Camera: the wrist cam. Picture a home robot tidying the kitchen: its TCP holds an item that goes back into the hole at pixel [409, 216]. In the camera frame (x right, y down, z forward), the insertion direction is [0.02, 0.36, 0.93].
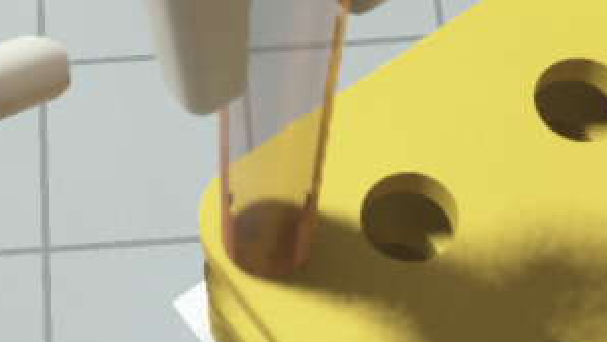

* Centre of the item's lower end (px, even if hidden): (265, 237)
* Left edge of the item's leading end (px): (224, 231)
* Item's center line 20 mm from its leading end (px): (271, 162)
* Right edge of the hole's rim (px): (459, 222)
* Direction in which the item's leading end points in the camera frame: [0.00, 0.33, 0.94]
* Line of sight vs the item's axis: 21.5°
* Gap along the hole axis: 0 mm
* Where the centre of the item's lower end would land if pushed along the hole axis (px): (265, 238)
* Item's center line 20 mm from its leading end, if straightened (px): (267, 156)

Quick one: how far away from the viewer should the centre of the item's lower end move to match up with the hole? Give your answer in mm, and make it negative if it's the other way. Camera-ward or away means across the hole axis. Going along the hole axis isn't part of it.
5

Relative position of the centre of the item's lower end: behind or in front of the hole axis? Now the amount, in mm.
5 mm in front

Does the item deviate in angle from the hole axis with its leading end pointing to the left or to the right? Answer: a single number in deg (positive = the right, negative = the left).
-1.4

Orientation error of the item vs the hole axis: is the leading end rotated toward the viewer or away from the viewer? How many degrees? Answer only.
1.5° away

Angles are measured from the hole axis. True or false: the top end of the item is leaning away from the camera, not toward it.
False
